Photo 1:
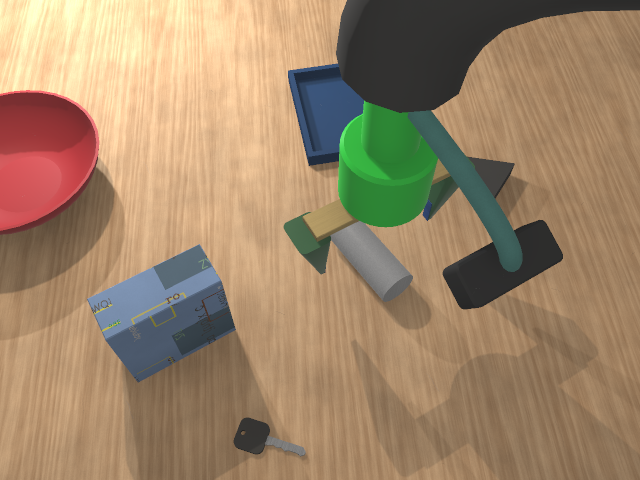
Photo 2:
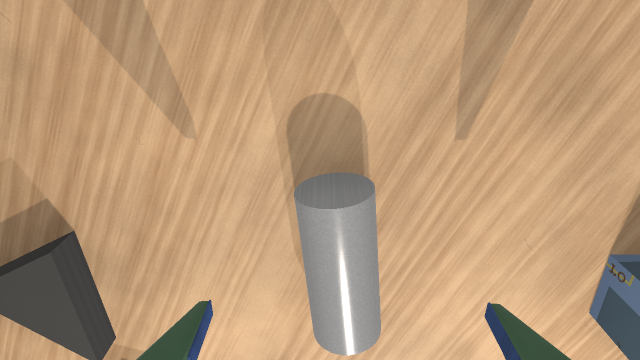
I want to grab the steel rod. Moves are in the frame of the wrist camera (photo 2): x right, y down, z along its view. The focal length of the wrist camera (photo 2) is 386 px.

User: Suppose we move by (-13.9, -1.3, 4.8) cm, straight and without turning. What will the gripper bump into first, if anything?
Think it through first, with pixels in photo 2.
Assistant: Path of the gripper's tip: (348, 308) to (70, 251)
Height above the table: 5.2 cm to 0.5 cm
After 5.5 cm, a finger hits the steel rod at (347, 291).
Answer: The steel rod
